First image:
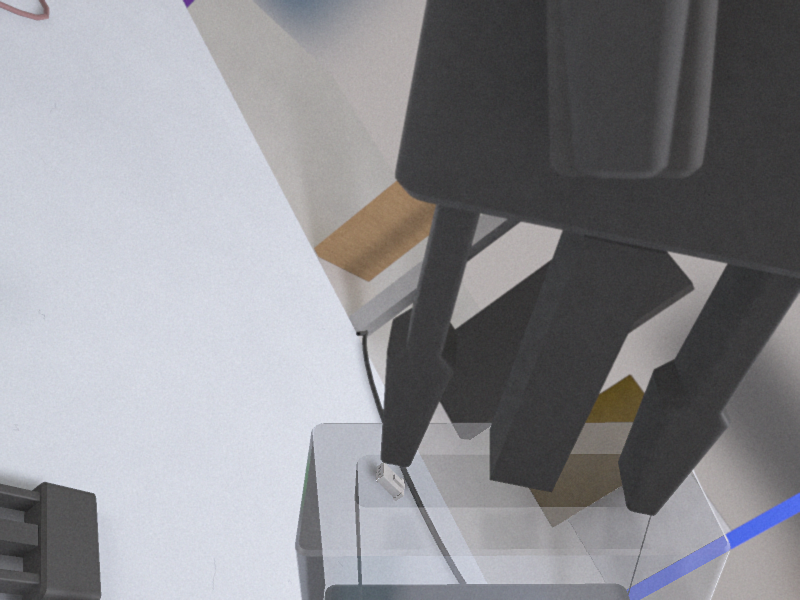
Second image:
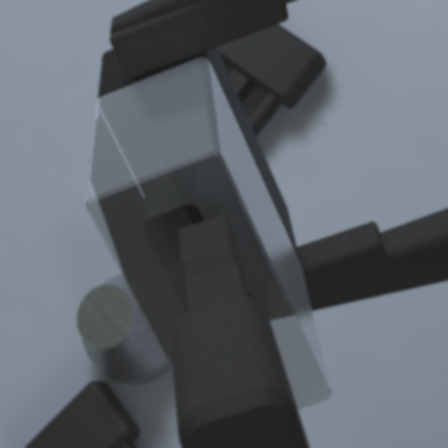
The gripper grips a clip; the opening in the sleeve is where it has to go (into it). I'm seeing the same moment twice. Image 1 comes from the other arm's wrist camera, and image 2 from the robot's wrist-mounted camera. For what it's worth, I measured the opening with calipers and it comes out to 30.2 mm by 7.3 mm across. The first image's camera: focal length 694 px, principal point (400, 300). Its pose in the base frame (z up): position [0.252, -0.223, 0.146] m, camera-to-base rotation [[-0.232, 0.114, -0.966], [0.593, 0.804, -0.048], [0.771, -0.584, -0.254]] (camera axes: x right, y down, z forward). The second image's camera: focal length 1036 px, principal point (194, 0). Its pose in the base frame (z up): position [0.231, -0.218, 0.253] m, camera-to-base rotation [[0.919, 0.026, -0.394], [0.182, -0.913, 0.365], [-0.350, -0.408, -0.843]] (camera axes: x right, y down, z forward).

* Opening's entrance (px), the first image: (502, 479)
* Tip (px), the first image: (518, 463)
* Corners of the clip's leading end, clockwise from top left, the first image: (387, 413), (645, 464), (657, 516), (379, 462)
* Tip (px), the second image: (233, 318)
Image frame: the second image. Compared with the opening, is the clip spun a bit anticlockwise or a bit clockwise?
clockwise
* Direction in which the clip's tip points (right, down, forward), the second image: [-0.06, -0.17, 0.98]
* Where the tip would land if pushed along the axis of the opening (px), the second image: (230, 294)
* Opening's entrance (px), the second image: (214, 305)
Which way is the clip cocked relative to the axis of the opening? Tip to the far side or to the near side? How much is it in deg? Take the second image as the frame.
Far side, 11°
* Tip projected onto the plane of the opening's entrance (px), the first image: (513, 498)
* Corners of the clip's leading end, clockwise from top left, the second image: (176, 229), (227, 213), (287, 404), (239, 420)
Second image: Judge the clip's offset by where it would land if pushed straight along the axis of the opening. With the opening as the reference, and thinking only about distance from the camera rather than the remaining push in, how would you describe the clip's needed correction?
Further from the camera
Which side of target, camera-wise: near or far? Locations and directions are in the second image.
Near.
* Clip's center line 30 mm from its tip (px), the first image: (633, 188)
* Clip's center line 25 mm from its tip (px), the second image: (258, 438)
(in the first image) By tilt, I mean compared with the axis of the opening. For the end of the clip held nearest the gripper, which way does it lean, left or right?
right
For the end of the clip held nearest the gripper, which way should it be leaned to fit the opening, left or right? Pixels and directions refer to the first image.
left
